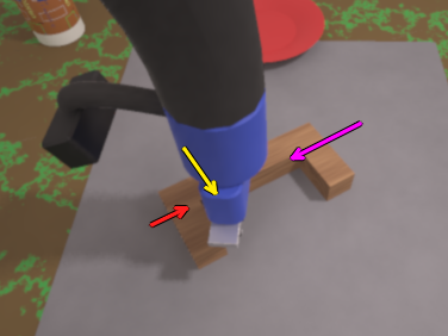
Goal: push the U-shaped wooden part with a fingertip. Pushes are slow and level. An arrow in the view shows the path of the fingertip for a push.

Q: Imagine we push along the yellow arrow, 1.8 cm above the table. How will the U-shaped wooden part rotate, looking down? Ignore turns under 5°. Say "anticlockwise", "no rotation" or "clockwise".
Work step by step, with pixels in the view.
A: The push goes from (184, 148) to (215, 192).
In the view, it goes mostly down.
The center of mass is at (253, 182).
The push's line passes left of the center of mass.
Pushing down, left of the center of mass, turns it counterclockwise.
Answer: anticlockwise
